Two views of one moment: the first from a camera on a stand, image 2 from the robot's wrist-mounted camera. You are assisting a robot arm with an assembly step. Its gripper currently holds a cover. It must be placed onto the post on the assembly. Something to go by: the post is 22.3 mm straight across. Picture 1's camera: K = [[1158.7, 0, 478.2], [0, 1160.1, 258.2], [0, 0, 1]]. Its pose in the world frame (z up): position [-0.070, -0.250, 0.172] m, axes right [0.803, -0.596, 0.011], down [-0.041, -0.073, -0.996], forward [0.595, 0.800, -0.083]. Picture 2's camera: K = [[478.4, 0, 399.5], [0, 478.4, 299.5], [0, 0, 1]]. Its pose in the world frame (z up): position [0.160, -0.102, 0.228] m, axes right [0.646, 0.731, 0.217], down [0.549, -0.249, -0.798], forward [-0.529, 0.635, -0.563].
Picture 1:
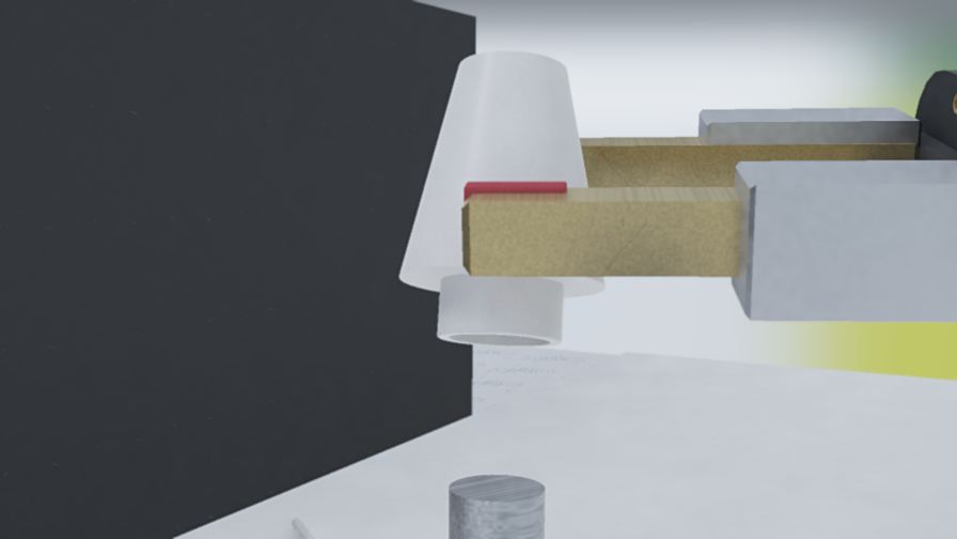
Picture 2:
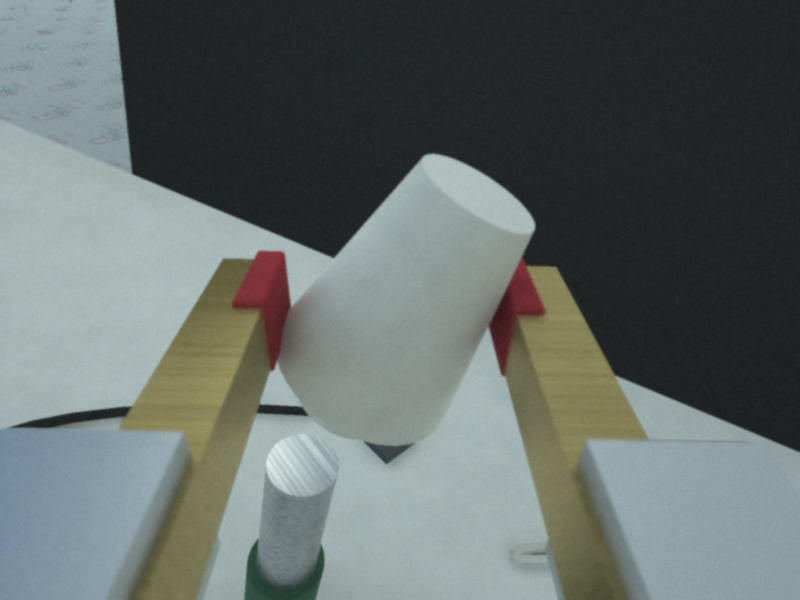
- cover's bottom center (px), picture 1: [499, 340]
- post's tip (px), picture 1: [497, 487]
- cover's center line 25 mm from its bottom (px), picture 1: [504, 236]
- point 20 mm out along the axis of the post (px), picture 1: [498, 401]
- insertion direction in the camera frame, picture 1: [-0.01, 1.00, 0.08]
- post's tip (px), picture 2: [303, 463]
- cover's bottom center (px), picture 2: [346, 393]
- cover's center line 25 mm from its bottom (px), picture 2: [387, 331]
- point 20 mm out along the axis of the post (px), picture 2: [310, 421]
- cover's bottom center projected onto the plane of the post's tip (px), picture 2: [330, 466]
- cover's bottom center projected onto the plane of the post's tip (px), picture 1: [497, 477]
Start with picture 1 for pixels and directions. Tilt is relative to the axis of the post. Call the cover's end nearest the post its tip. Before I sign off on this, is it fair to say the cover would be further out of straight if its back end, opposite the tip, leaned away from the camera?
Yes
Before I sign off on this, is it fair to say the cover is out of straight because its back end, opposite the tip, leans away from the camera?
Yes
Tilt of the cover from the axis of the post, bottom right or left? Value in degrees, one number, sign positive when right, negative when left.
-2
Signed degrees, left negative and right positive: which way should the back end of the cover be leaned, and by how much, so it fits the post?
-2°
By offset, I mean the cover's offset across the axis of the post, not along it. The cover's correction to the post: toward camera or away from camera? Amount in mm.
Toward camera, 8.3 mm.
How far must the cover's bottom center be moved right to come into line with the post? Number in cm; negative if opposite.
-0.02
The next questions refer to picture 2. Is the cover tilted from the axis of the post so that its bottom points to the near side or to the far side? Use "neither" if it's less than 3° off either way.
neither
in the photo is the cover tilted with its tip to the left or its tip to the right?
left
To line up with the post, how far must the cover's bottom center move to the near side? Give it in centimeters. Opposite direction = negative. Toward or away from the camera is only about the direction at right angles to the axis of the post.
0.06
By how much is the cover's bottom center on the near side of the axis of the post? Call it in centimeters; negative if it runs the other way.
-0.06
